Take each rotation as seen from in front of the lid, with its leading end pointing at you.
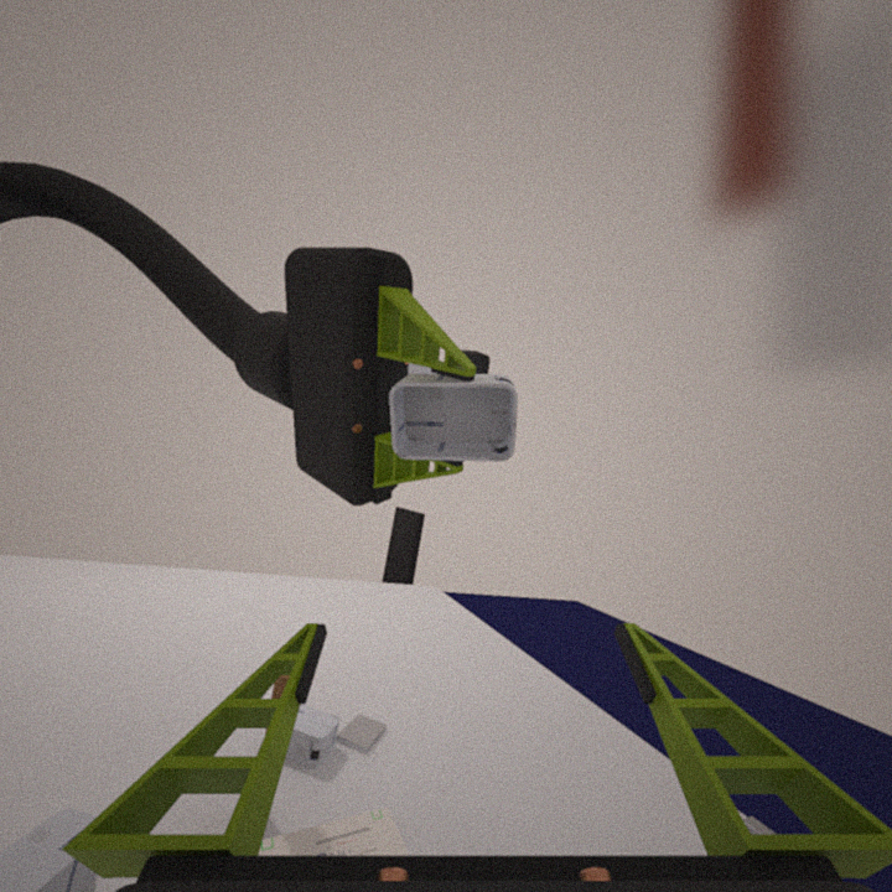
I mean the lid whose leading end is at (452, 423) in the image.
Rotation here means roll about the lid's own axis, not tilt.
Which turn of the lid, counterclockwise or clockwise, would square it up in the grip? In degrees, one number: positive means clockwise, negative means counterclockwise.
6.3
